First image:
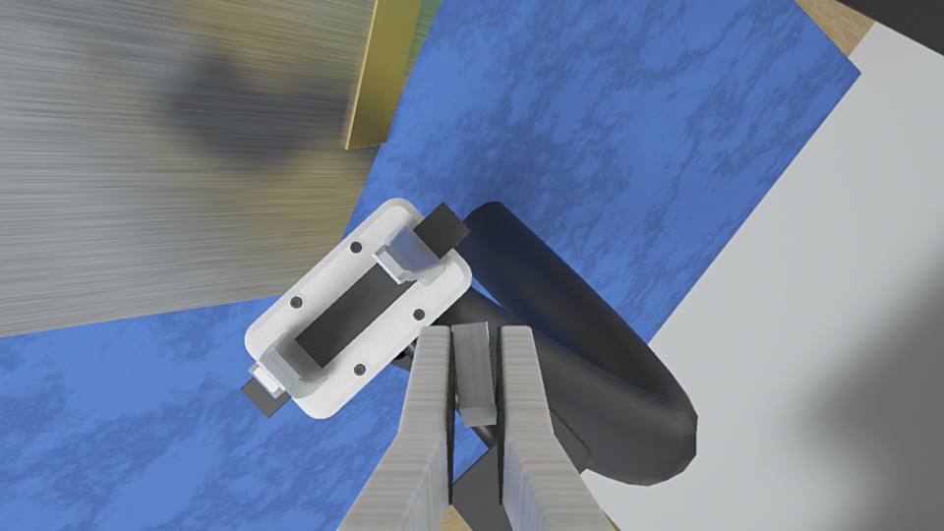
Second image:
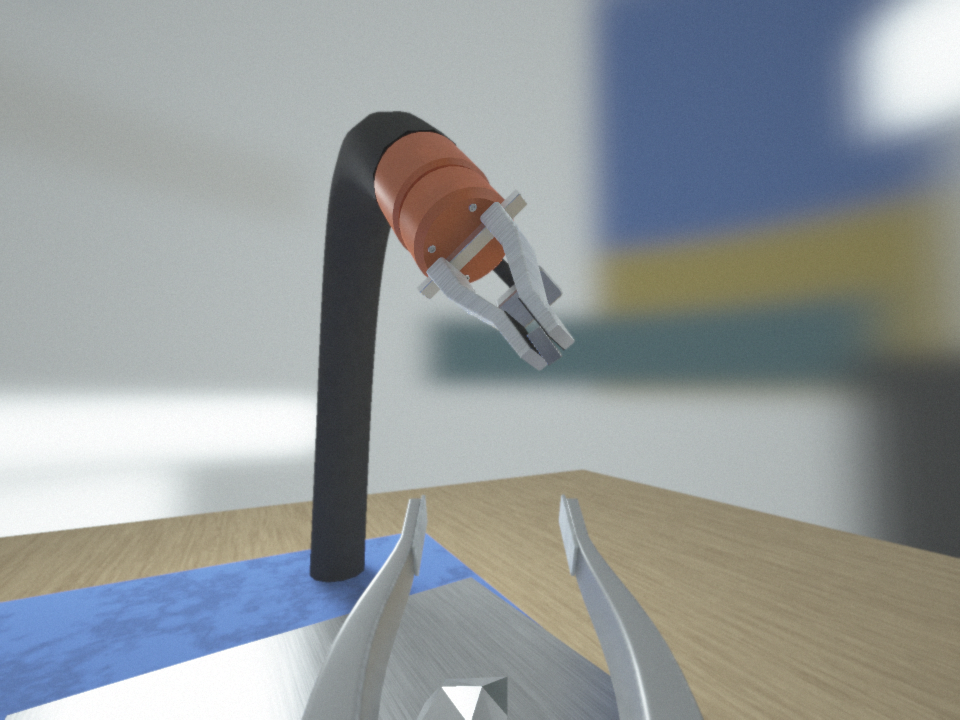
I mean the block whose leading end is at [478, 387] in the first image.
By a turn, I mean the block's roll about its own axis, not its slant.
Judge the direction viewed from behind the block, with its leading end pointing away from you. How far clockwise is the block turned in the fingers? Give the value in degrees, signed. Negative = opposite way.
-5.4

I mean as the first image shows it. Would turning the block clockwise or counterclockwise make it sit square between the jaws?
Clockwise

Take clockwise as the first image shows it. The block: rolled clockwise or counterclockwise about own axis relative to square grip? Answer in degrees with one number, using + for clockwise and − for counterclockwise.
-5.4

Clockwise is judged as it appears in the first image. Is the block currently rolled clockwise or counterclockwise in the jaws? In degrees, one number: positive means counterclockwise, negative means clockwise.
5.4
